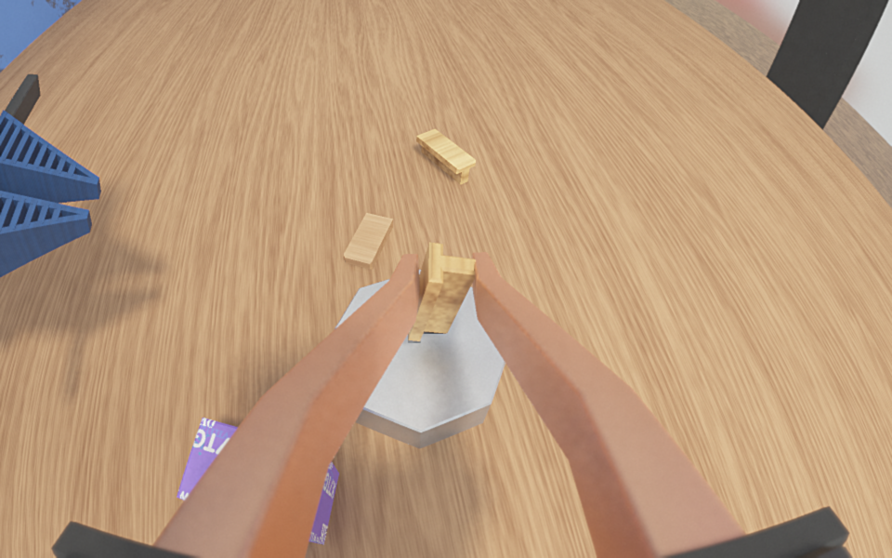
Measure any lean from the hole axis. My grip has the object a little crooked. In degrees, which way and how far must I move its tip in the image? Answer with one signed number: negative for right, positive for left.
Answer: -9°

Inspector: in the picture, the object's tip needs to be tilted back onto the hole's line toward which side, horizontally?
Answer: Right

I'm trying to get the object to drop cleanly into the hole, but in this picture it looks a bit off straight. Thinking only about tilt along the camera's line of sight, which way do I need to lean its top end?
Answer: Away from the camera

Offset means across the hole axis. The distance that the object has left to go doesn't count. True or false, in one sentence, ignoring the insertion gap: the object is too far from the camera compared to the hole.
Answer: False, it is not too far from the camera.

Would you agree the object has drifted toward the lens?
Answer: Yes

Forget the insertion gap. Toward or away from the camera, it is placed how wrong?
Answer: Too much toward the camera
